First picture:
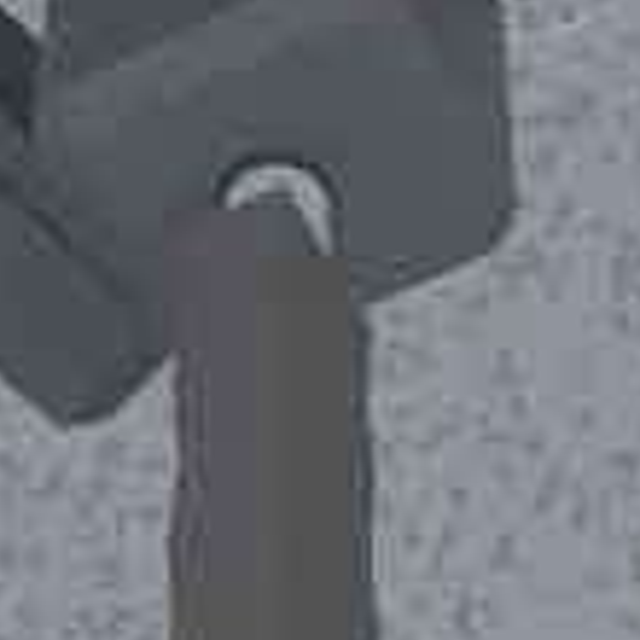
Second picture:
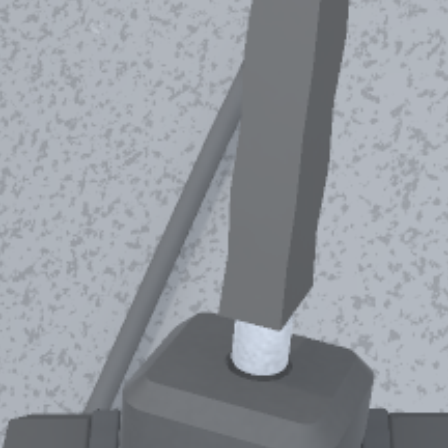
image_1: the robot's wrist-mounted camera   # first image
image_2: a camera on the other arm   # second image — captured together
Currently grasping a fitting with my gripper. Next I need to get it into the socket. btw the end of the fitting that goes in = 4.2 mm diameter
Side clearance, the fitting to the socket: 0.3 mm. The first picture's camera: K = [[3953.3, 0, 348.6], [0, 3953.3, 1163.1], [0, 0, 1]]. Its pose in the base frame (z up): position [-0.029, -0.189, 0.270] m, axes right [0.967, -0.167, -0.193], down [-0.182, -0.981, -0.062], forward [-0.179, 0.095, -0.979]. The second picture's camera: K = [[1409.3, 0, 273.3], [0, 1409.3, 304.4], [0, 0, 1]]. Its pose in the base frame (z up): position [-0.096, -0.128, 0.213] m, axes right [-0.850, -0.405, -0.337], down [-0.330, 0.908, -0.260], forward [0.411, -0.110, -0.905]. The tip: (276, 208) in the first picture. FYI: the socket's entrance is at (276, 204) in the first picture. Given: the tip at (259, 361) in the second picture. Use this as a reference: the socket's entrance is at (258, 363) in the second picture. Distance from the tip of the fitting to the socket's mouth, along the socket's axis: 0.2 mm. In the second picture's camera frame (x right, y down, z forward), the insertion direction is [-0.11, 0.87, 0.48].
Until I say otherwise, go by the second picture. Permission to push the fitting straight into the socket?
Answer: Yes. It's lined up and straight, so guide it straight in.
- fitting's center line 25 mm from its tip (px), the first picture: (274, 602)
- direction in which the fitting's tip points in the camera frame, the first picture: [-0.01, -0.73, 0.69]
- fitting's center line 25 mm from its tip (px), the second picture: (297, 35)
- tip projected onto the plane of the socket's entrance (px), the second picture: (259, 362)
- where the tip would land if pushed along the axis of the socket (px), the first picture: (276, 206)
